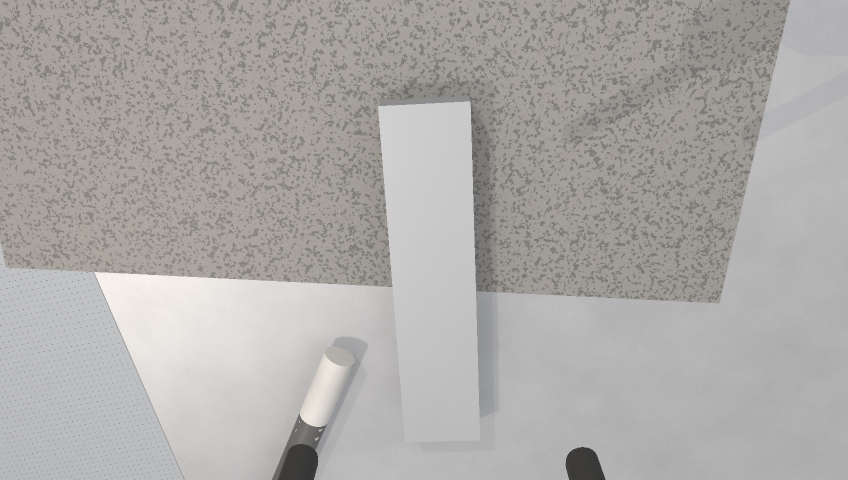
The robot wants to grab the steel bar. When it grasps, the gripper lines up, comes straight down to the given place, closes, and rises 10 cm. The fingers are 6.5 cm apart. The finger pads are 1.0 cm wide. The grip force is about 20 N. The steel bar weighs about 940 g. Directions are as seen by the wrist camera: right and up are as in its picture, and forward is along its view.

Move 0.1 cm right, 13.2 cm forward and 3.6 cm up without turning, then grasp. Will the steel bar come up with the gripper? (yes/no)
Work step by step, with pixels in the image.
Open fingertips: [367, 285] and [502, 285]
Their height above the table: 1.2 cm
Way in: clear.
The fingers overlap it by 0.6 cm from their tips.
Width at the pads: 3.8 cm
Once gripped, the pads press on it head-on.
Weight: about 940 g
Center of mass: [434, 282], 0.1 cm horizontally from the middle of where it's gripped
The pads can hold that.
Answer: yes
